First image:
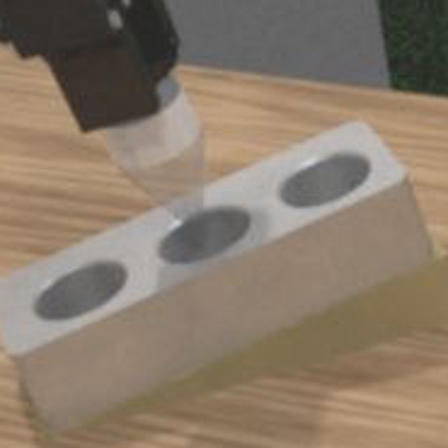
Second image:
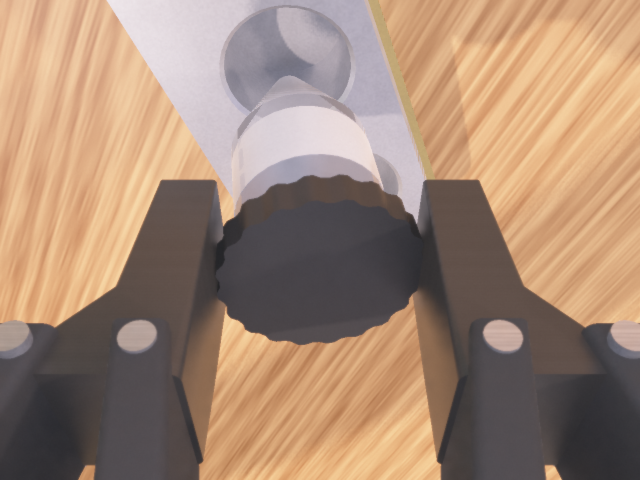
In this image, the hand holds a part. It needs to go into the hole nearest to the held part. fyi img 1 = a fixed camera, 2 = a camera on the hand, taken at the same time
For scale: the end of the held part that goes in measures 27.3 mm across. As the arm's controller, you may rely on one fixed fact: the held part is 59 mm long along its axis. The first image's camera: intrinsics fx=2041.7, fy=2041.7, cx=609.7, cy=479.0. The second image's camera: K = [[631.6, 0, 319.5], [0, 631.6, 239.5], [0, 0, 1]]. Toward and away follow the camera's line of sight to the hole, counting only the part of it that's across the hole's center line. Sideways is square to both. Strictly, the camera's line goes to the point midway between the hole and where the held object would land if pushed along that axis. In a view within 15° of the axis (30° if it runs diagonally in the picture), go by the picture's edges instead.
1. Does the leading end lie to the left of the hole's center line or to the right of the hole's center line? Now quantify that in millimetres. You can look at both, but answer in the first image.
left, 0.8 mm
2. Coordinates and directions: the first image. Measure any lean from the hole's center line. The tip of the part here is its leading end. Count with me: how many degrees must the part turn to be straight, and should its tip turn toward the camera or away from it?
3.8 degrees, toward the camera.
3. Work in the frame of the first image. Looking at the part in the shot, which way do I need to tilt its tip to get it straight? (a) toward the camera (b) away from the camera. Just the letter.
a
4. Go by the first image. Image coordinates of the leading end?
(192, 217)
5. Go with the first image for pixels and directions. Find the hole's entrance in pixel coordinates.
(203, 233)
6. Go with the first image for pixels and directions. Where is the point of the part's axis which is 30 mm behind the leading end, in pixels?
(154, 138)
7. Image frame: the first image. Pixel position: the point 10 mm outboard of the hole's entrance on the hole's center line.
(191, 207)
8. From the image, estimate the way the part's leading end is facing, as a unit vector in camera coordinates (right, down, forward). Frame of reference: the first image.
[0.24, 0.70, 0.67]
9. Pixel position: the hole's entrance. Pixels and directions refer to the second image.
(288, 71)
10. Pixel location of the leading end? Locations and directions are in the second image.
(288, 89)
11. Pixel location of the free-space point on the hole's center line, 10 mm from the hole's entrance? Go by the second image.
(288, 94)
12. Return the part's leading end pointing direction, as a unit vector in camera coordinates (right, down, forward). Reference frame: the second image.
[-0.13, -0.69, 0.71]
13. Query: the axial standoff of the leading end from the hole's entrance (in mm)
6.5 mm
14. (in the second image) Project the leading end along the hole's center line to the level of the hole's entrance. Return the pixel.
(288, 74)
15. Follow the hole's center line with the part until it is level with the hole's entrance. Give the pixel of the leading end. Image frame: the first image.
(200, 234)
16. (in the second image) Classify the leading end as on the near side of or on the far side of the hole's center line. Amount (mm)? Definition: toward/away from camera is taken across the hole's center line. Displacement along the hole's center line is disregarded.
far side, 0.8 mm
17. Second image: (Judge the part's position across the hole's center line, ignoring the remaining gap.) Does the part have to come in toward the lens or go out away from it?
in
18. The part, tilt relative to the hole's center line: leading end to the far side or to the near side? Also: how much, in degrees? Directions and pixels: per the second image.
0.0°
